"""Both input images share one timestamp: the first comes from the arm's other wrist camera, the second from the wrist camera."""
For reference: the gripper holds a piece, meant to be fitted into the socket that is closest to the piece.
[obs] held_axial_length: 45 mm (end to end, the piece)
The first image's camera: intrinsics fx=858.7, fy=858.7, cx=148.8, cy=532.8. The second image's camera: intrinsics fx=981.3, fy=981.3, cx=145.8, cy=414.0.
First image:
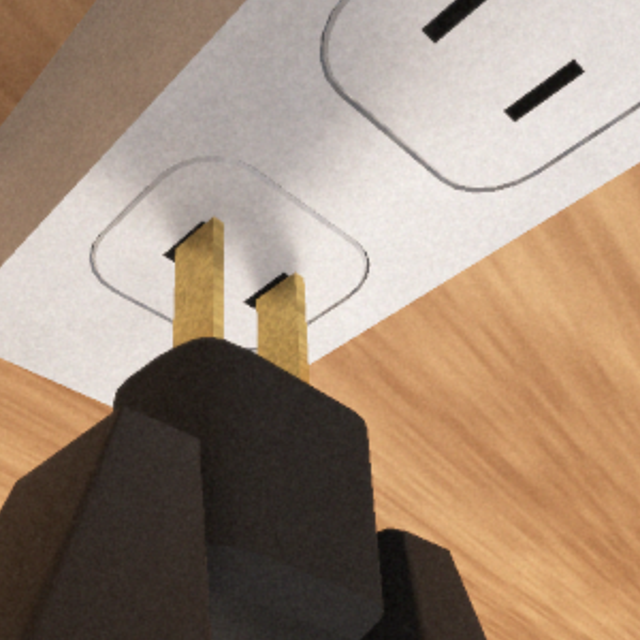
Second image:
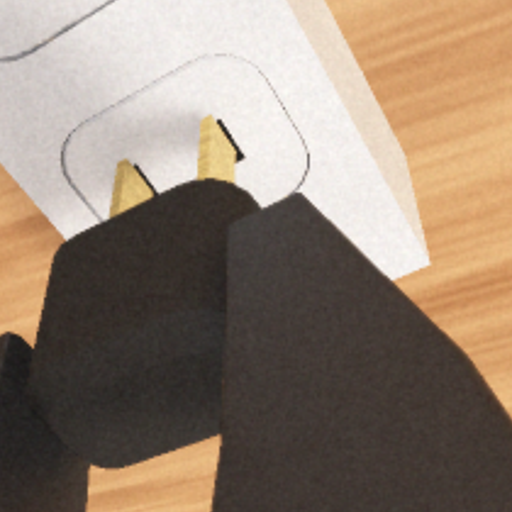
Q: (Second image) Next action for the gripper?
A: Move the piece 1.1 mm to the right and 1.5 mm further from the camera. Then push it straight in.
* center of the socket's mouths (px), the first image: (230,267)
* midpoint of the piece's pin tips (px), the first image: (241,261)
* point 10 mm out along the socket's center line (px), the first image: (232,337)
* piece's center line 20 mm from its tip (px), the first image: (242,407)
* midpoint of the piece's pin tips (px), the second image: (176,155)
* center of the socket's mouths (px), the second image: (184,164)
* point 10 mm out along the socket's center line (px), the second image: (182,209)
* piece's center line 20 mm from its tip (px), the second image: (166,255)
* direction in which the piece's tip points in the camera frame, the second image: [0.07, -0.75, 0.65]
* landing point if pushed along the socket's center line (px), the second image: (176,153)
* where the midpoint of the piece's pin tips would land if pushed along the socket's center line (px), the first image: (240,258)
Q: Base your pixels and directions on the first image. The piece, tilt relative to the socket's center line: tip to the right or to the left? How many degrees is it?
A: 2 deg right
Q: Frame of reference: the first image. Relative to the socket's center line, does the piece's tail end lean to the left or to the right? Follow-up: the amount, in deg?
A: 2 deg left
